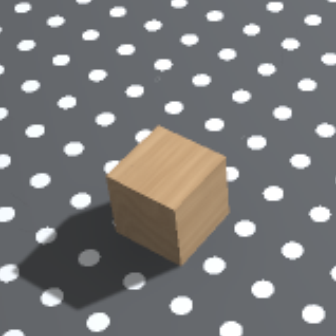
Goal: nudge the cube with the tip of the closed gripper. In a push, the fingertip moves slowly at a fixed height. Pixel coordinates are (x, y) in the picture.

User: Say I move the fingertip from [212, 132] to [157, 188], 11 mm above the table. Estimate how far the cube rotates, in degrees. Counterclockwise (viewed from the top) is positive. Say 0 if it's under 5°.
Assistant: 44
